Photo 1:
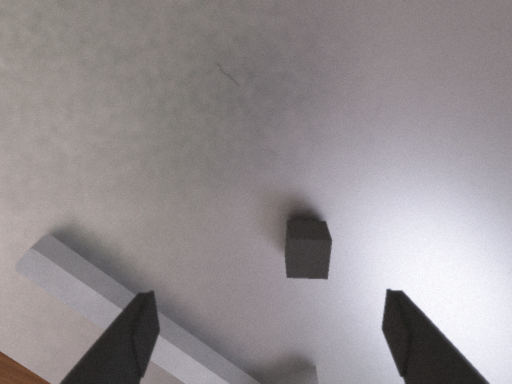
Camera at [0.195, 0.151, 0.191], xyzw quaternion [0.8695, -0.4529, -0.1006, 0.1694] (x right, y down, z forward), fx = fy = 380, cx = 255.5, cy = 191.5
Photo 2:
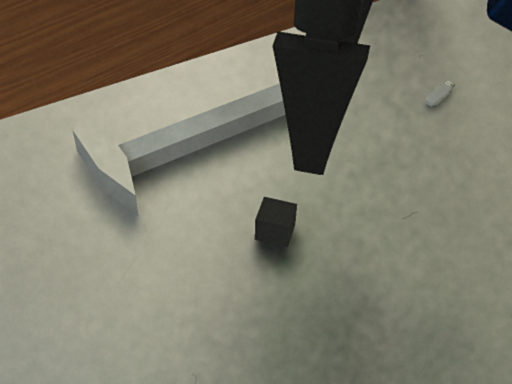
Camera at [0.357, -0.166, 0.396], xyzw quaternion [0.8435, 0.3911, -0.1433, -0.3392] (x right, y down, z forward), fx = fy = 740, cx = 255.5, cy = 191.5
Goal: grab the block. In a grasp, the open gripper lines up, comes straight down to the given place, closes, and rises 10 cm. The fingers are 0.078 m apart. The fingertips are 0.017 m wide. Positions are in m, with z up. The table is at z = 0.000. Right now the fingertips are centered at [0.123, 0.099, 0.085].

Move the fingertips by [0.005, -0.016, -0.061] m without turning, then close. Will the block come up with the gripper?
No

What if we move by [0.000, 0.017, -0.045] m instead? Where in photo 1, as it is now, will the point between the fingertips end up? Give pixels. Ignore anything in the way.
[238, 223]

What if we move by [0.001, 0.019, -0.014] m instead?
[227, 257]

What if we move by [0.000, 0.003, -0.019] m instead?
[263, 273]

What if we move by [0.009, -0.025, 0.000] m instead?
[341, 325]

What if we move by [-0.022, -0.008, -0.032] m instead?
[254, 301]

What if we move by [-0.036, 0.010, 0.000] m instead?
[192, 360]
